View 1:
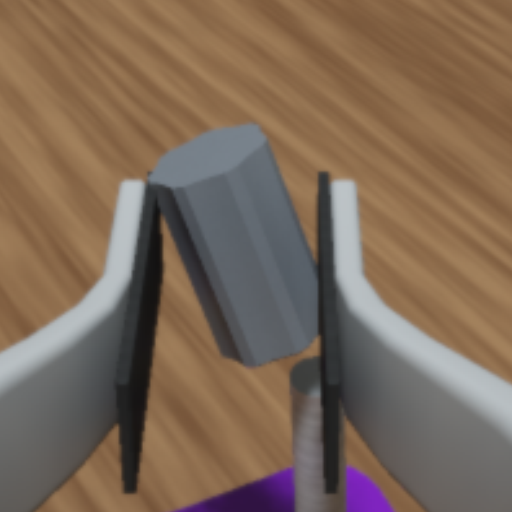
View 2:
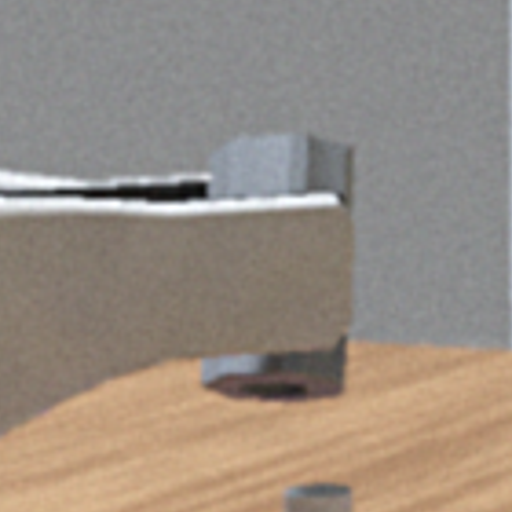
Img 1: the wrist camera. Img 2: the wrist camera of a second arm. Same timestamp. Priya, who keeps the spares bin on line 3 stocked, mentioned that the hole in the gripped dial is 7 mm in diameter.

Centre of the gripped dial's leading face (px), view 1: [278, 330]
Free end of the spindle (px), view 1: [316, 376]
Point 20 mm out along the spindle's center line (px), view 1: [312, 244]
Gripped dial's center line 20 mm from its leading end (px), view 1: [217, 180]
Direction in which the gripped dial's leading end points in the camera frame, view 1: [0.34, 0.91, 0.25]
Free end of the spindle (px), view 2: [318, 490]
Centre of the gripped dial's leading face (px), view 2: [274, 389]
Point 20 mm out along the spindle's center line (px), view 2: [312, 283]
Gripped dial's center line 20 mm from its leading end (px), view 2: [282, 189]
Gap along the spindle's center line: 9.5 mm
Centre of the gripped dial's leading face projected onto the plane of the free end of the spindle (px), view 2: [277, 485]
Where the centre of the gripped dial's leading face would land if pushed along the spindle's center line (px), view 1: [281, 391]

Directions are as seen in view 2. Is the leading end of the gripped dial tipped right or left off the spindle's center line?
Left

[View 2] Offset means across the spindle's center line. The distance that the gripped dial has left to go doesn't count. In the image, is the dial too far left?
Yes

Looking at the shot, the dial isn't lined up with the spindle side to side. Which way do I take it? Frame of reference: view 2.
Right

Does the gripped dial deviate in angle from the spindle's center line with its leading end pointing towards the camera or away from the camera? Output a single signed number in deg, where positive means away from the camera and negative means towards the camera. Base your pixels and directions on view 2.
-21

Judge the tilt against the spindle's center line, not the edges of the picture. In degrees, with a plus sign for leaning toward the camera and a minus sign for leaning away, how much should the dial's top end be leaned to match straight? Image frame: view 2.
+21°

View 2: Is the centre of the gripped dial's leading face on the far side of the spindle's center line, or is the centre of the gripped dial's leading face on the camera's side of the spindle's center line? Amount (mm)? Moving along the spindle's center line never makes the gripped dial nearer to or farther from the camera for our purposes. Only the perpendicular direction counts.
Far side, 3.1 mm

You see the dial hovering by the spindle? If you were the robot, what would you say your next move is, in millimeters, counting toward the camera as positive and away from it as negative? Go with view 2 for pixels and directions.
+3.1 mm
